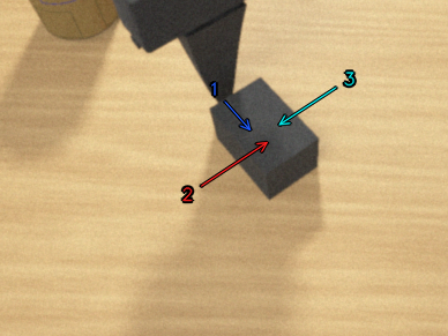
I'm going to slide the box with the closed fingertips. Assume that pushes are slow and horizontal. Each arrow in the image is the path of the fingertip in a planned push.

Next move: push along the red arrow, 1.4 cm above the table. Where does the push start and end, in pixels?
From (201, 185) to (266, 142)

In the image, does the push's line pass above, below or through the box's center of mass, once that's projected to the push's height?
Through it

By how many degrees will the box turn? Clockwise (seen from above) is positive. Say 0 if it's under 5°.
0
